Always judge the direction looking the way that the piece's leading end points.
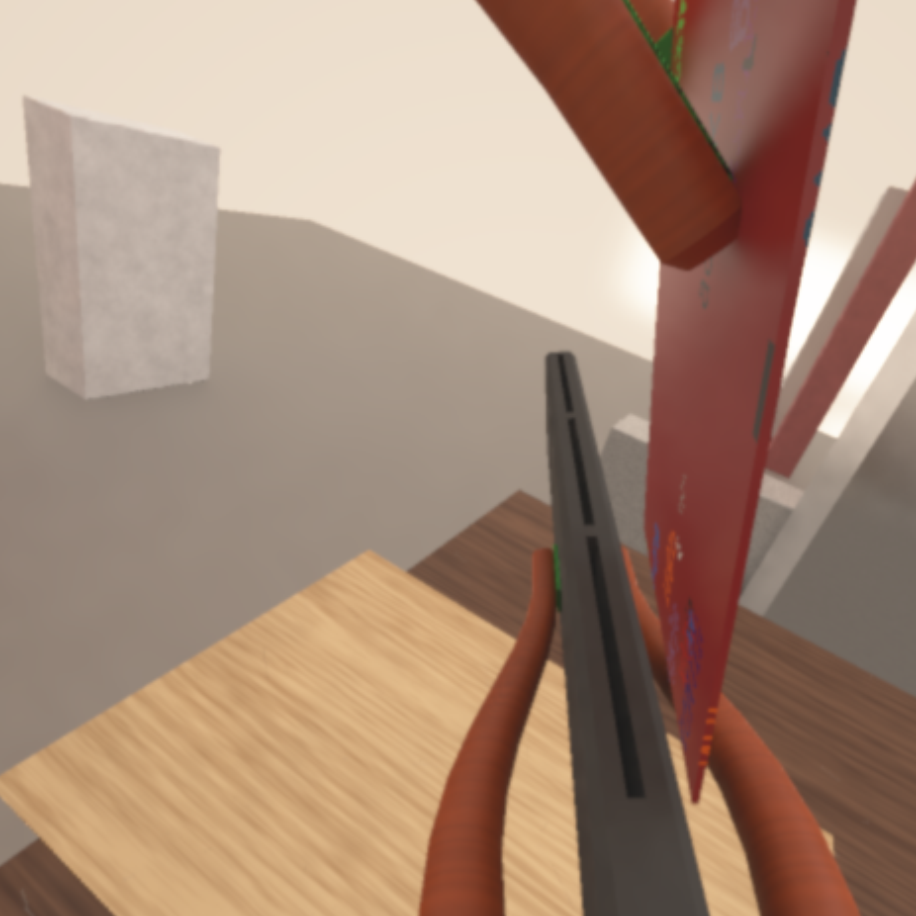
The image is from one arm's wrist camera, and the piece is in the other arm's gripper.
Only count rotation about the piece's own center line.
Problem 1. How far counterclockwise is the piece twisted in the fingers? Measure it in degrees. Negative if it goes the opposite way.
16
